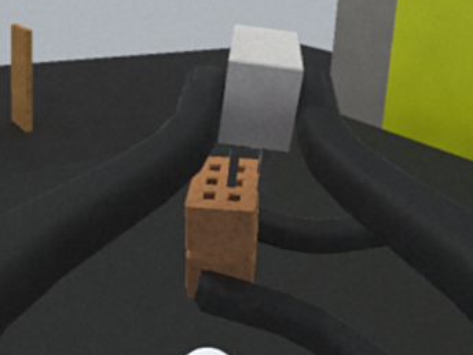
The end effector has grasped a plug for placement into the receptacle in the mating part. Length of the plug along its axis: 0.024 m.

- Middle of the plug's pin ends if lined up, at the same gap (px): [225, 133]

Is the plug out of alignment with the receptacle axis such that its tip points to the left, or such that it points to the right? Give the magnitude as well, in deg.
Left, 6.3°

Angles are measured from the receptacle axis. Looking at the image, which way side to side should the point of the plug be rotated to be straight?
Right
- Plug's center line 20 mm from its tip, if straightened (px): [249, 65]

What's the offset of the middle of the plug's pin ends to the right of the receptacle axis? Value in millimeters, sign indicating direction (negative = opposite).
4.2
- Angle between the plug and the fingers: 89.4°
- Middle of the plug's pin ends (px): [246, 170]
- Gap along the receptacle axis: 11.2 mm

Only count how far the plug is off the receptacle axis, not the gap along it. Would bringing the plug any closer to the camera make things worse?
Yes

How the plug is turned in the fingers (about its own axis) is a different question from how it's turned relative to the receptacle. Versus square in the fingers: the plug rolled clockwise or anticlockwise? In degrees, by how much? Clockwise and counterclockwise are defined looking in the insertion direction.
0.0°
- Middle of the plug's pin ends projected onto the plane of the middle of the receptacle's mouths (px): [245, 222]
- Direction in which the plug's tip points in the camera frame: [-0.12, 0.92, 0.38]
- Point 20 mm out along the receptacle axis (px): [225, 92]

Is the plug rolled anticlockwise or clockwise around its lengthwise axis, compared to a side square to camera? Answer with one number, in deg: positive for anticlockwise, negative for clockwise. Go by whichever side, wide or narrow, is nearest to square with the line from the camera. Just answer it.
3.0
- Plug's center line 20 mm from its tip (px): [263, 66]
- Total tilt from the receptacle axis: 6.3°
